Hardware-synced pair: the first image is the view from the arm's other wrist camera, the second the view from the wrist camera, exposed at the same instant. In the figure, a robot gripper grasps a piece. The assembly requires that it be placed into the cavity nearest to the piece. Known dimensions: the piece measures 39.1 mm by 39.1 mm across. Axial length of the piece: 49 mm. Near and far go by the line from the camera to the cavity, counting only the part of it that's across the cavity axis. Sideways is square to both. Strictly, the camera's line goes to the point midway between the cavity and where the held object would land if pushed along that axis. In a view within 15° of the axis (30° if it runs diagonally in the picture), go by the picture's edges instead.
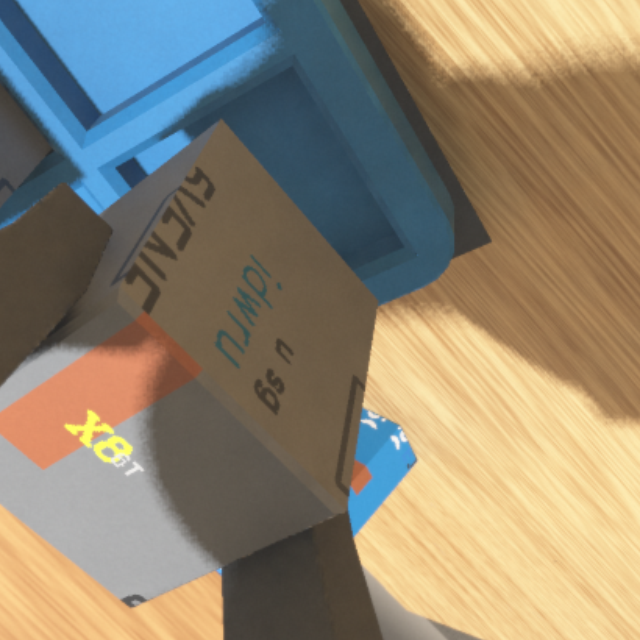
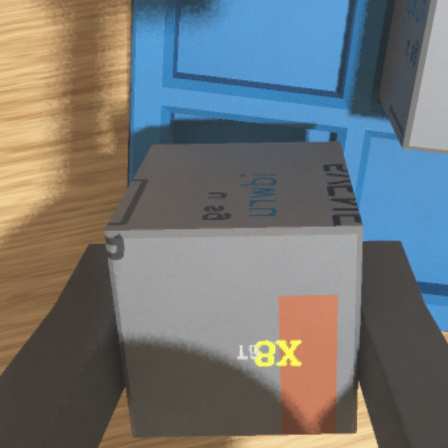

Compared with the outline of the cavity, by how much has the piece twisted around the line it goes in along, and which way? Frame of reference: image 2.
Anticlockwise, 7.7°.

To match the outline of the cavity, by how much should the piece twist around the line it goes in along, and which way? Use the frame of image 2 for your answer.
Clockwise, 7.7°.

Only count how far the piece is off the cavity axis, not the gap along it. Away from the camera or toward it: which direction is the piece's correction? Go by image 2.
Away from the camera.

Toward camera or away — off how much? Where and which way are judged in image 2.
2.7 mm toward the camera.

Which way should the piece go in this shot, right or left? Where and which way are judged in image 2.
It should go left.
